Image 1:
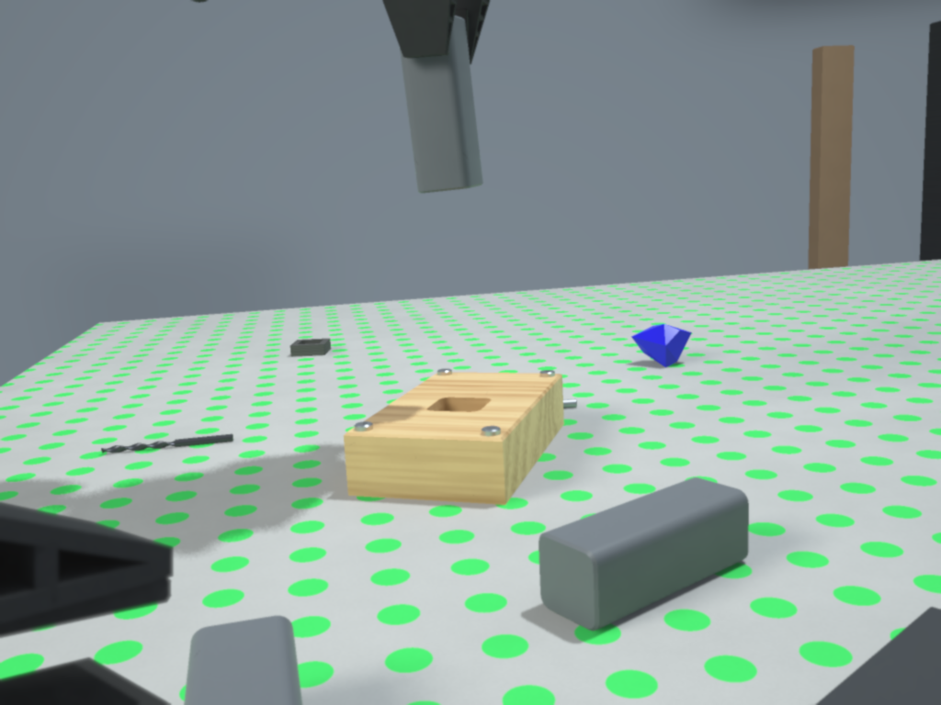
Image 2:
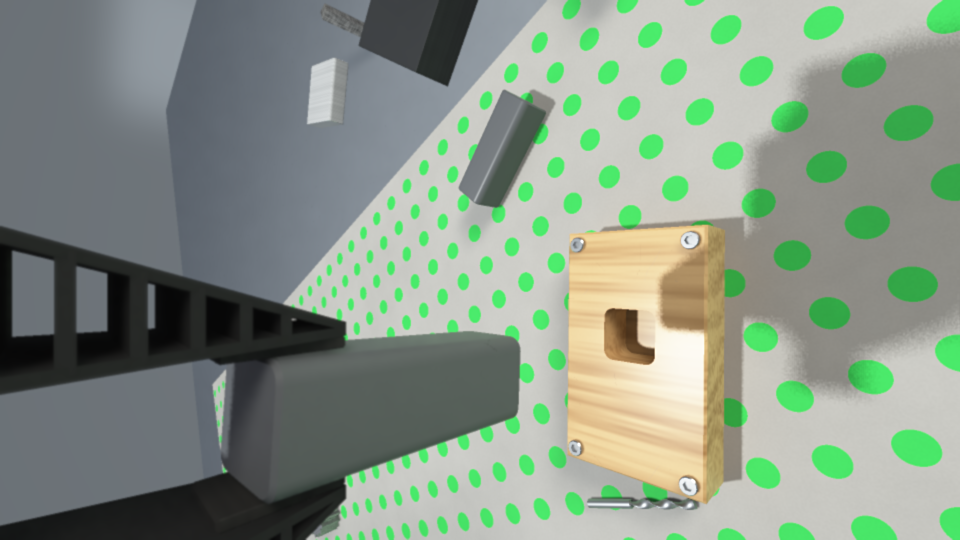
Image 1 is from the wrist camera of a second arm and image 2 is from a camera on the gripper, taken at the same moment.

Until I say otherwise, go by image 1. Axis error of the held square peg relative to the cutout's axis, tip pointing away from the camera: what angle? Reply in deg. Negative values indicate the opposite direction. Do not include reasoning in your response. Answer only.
2
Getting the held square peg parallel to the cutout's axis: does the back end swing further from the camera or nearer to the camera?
further
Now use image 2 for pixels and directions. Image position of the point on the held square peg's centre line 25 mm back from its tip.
[417, 386]
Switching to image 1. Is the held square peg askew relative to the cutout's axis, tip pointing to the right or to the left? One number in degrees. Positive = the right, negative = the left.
4
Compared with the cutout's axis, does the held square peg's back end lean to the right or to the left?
left
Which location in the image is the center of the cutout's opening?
[459, 404]
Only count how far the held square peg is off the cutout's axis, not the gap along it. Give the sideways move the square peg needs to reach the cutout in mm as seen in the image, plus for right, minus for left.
-1.4 mm
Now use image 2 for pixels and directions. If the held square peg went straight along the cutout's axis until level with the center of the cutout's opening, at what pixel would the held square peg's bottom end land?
[626, 339]
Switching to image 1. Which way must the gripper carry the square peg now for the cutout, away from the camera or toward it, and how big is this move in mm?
Toward the camera, 1.2 mm.
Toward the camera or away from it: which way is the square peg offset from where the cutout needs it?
Away
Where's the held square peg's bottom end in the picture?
[451, 189]
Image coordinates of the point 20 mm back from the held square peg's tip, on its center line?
[444, 134]
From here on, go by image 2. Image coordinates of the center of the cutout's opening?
[628, 335]
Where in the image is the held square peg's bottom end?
[489, 372]
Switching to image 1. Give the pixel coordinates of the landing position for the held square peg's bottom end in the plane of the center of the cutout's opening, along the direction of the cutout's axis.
[463, 403]
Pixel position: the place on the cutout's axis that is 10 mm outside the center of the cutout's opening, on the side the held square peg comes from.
[458, 379]
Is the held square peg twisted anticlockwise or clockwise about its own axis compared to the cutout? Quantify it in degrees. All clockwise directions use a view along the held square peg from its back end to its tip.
0 degrees
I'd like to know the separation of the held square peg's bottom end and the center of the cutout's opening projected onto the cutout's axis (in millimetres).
82.3
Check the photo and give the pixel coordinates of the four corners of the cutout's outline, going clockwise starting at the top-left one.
[423, 410], [442, 396], [493, 398], [478, 412]
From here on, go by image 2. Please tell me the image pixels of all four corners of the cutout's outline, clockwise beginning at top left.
[604, 307], [655, 311], [655, 366], [603, 358]
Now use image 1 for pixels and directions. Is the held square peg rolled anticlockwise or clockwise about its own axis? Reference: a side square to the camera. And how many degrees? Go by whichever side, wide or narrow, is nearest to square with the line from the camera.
18 degrees clockwise
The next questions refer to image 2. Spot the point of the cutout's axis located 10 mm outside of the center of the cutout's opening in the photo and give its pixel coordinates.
[617, 338]
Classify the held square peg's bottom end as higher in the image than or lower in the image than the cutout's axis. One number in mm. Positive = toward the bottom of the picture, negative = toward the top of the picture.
1.2
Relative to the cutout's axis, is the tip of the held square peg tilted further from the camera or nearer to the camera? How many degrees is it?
4 degrees further
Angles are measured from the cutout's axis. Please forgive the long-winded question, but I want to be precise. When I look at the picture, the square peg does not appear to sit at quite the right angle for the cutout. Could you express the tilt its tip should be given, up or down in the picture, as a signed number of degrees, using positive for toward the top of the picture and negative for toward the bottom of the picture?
+2°
